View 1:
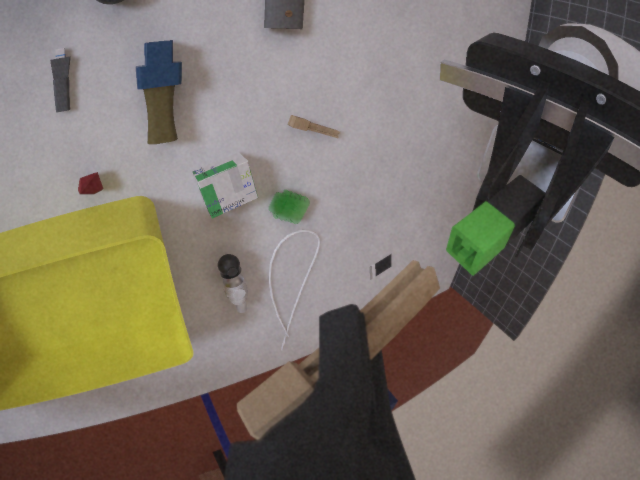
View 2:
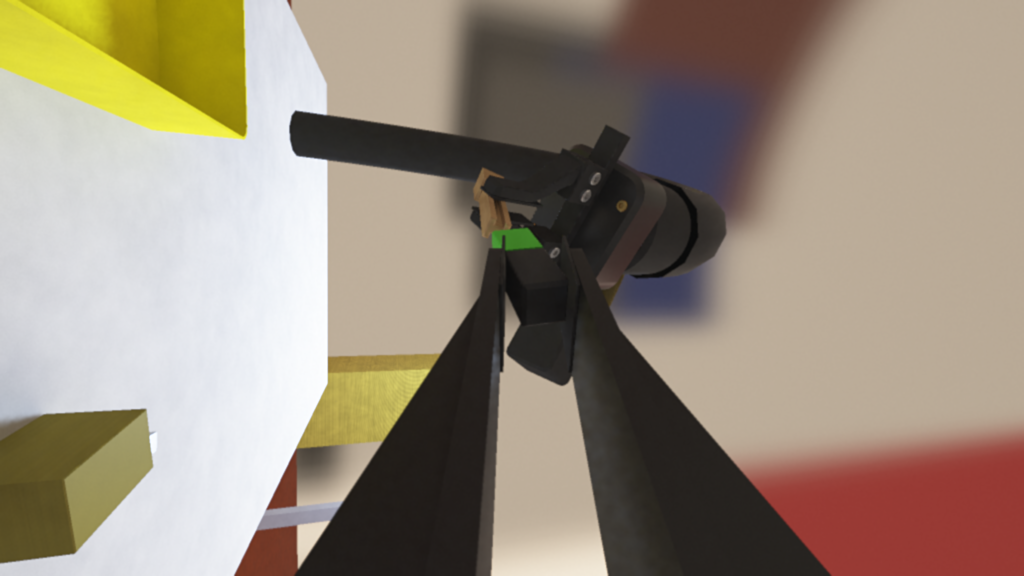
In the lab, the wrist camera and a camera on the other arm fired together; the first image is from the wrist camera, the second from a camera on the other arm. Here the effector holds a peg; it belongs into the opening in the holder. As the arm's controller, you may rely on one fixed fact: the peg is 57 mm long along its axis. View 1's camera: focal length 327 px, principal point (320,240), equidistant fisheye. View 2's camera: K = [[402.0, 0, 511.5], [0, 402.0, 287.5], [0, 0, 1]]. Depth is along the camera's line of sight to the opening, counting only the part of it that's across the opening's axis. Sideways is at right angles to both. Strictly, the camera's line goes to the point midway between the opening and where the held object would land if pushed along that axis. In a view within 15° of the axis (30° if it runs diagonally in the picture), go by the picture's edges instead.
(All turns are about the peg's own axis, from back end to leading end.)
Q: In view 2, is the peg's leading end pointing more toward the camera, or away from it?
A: toward
